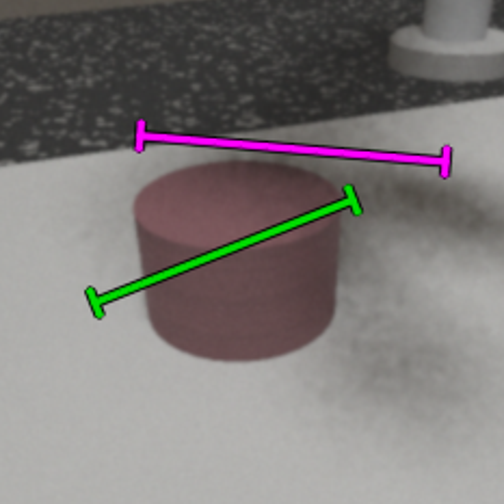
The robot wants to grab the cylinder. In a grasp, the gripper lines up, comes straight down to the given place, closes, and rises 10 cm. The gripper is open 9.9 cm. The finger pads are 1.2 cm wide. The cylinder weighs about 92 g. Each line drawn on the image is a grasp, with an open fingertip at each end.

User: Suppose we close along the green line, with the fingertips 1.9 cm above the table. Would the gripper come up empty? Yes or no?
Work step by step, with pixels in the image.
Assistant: Open fingertips: (94, 302) and (352, 200)
Way in: clear.
The fingers overlap it by 1.7 cm from their tips.
Width at the pads: 5.9 cm
Once gripped, the pads press on it head-on.
Weight: about 92 g
Center of mass: (240, 253), 0.3 cm horizontally from the middle of where it's gripped
The pads can hold that.
Answer: No
